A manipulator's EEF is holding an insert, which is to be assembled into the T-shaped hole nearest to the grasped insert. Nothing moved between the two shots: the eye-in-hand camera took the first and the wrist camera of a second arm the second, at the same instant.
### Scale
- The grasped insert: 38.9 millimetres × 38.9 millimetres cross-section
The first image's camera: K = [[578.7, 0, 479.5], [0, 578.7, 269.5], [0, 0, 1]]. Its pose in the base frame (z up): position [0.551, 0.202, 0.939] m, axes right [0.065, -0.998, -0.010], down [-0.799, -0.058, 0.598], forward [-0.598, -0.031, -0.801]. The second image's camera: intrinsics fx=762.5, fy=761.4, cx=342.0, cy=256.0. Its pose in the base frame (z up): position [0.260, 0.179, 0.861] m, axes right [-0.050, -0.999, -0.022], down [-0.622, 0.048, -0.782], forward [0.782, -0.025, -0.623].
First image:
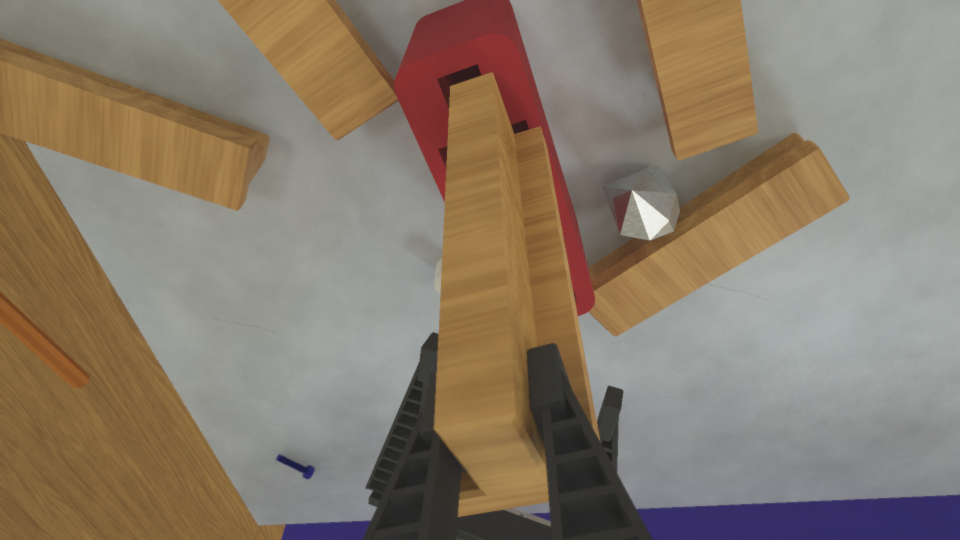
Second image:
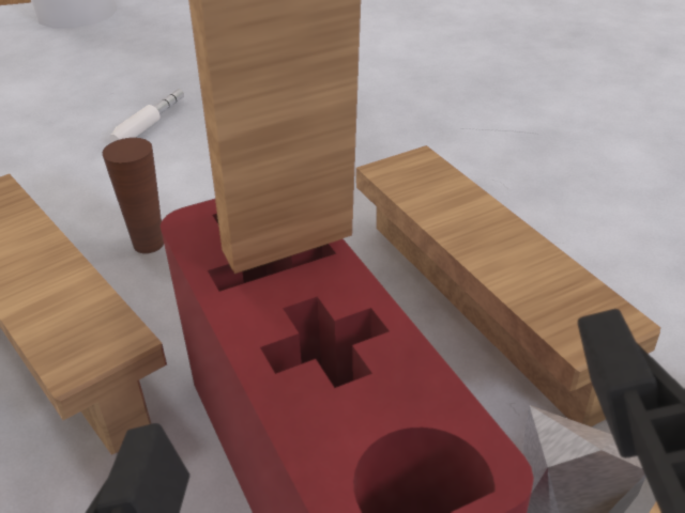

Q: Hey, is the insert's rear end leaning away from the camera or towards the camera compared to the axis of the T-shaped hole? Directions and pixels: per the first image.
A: Away
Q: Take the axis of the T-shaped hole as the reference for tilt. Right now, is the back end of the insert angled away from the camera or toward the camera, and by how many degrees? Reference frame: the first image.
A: Away from the camera, 7 degrees
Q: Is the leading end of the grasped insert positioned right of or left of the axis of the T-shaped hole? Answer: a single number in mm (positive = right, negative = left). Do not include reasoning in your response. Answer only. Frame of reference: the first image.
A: +5.4
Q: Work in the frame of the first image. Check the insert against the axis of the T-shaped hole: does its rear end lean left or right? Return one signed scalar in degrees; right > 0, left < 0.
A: +2
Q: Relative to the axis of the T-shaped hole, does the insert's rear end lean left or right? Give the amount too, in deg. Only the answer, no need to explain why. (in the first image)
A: Right, 2°
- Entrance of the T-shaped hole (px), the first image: [474, 116]
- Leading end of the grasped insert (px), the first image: [487, 121]
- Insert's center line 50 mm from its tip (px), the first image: [491, 197]
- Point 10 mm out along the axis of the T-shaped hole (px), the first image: [473, 126]
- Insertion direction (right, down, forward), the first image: [0.01, -0.60, 0.80]
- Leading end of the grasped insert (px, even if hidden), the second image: [271, 217]
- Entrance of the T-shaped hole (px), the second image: [256, 238]
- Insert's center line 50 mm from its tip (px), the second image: [262, 83]
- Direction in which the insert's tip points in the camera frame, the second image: [-0.02, 0.70, 0.72]
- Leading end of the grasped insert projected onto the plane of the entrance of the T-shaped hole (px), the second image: [273, 235]
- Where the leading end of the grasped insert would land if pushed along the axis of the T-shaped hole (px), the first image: [487, 114]
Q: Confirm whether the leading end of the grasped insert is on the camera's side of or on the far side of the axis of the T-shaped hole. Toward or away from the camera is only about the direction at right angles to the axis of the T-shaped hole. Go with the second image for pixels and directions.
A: Far side
